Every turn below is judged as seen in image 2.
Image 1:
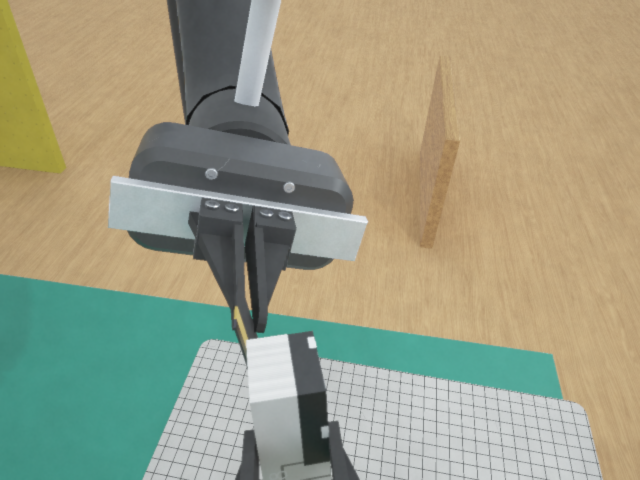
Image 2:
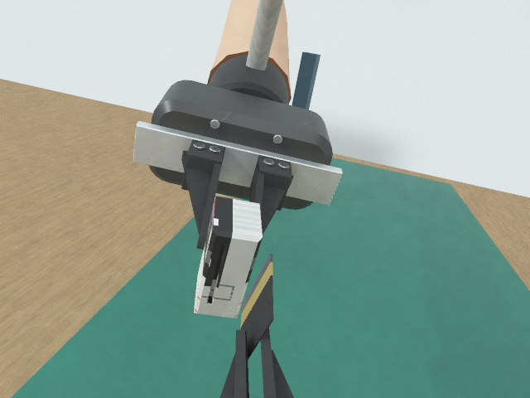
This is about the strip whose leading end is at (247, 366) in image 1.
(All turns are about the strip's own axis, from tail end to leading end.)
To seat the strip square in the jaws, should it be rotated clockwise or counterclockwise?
counterclockwise
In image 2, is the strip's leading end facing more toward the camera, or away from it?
away
